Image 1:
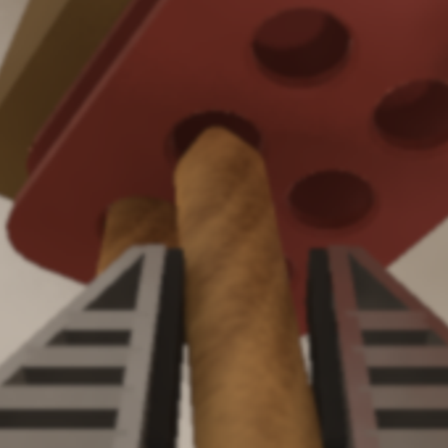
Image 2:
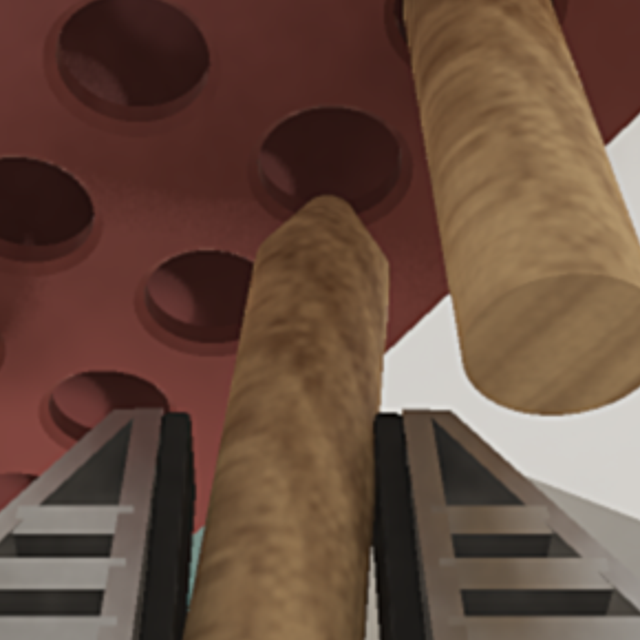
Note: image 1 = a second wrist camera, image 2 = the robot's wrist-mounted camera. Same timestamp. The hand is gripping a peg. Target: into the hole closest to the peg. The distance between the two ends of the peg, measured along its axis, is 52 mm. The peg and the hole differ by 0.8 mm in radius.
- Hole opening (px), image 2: (330, 171)
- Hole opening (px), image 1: (216, 149)

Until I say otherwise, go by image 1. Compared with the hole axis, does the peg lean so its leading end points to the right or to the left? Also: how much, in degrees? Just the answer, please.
Left, 7°

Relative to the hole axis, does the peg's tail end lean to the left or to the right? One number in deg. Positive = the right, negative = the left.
7

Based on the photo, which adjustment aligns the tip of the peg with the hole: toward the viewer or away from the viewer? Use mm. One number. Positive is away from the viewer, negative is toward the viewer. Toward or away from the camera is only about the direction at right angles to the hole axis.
3.7

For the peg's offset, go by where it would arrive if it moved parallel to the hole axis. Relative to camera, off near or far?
Near
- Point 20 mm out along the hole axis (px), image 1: (210, 259)

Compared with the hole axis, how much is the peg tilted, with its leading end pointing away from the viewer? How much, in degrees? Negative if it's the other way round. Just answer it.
4
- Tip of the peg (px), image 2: (329, 213)
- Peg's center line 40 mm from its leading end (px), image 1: (250, 395)
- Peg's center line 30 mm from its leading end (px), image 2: (293, 495)
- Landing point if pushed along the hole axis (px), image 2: (328, 201)
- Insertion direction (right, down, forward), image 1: [0.00, -0.57, 0.82]
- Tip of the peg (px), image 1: (215, 139)
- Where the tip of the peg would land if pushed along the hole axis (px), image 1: (215, 131)
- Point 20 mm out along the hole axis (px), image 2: (339, 331)
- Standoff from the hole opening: 1.7 mm

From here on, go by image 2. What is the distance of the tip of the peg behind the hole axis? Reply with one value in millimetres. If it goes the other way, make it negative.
3.7
